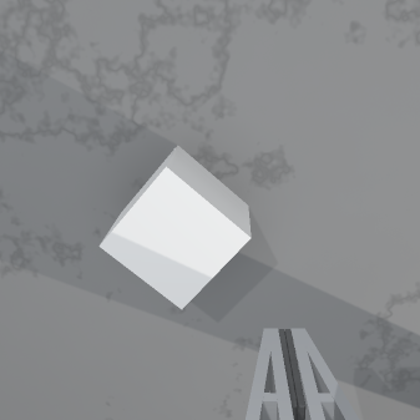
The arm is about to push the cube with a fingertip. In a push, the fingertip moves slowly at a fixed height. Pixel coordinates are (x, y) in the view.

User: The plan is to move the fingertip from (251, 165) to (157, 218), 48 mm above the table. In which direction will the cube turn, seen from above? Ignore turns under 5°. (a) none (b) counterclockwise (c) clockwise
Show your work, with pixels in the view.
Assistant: In the view, it goes mostly left.
The center of mass is at (179, 224). Projected to the push's height, it's at (176, 236).
The push's line passes above the center of mass.
Pushing left, above the center of mass, turns it counterclockwise.
Answer: b
